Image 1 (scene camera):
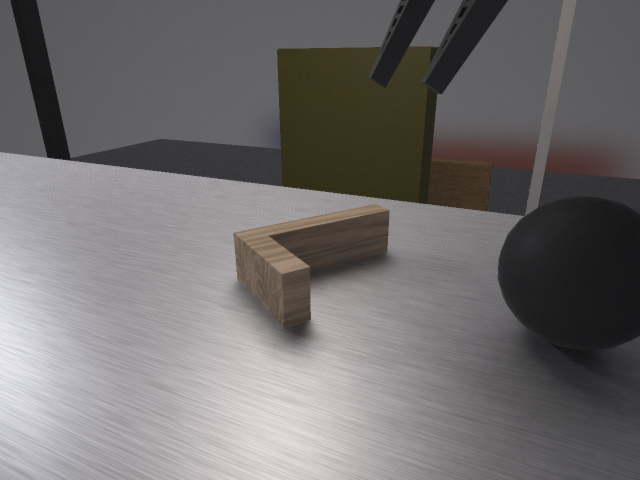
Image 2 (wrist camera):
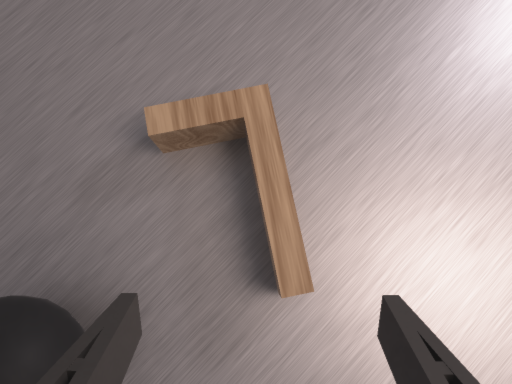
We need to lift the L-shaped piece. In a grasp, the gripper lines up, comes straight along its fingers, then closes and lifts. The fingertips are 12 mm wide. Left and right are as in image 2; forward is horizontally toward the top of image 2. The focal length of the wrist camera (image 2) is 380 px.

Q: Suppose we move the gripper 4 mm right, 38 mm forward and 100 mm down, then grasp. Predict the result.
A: It's held firmly, and lifts cleanly.
